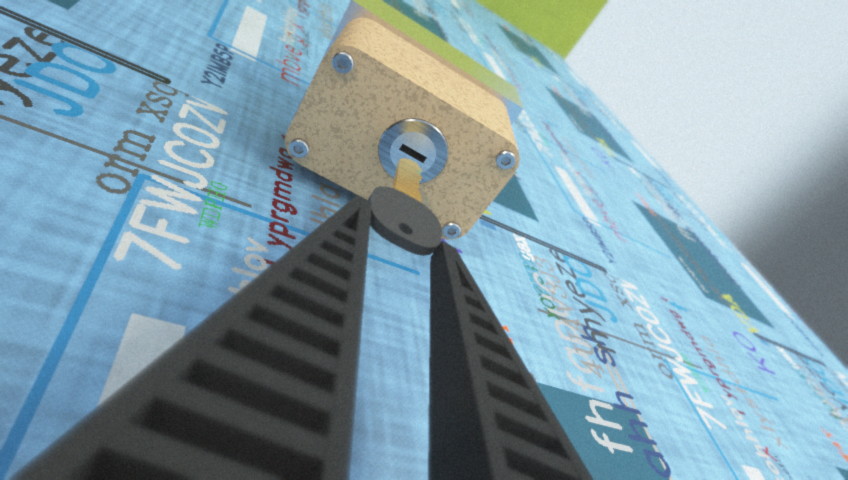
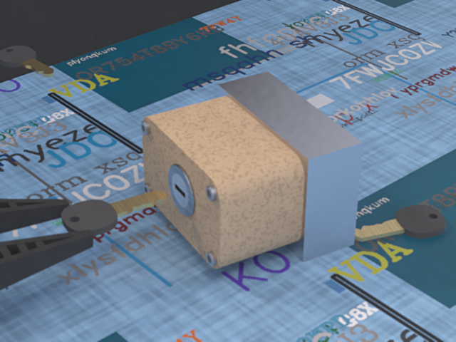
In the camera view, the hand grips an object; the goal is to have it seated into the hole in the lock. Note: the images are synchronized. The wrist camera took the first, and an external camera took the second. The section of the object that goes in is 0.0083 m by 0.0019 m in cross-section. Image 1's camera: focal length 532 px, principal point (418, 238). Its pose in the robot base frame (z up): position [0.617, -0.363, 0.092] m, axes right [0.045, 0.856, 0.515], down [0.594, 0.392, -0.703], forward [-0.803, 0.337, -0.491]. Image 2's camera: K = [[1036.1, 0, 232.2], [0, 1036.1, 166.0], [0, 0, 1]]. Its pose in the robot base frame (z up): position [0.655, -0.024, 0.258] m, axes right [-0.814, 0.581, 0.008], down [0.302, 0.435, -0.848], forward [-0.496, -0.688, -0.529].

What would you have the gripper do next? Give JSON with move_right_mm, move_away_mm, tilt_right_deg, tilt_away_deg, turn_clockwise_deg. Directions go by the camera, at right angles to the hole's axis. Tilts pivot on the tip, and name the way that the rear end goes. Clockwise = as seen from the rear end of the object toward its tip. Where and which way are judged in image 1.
{"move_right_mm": 0.2, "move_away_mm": -0.2, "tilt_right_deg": 0, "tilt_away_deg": 0, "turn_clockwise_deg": 0}
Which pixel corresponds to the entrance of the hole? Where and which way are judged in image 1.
(413, 153)
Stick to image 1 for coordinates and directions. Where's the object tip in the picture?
(411, 163)
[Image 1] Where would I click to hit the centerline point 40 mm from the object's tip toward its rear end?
(402, 235)
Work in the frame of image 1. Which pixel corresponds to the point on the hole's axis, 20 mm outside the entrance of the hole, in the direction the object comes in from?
(409, 183)
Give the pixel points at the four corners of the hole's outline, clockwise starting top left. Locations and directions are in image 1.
(402, 143), (427, 157), (423, 163), (398, 149)
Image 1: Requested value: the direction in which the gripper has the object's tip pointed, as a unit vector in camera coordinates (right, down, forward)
[0.04, -0.55, 0.83]
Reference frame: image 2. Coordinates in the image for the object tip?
(165, 195)
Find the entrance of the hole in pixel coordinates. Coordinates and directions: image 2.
(180, 190)
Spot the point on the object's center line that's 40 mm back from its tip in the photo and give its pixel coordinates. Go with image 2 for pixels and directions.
(71, 223)
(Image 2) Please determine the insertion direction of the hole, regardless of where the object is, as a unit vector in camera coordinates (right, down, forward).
[0.87, -0.26, 0.43]
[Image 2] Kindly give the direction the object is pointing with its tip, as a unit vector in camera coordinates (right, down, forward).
[0.87, -0.25, 0.42]
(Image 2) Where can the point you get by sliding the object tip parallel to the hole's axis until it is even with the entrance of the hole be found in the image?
(180, 191)
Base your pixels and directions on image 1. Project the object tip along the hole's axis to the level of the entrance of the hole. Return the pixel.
(412, 153)
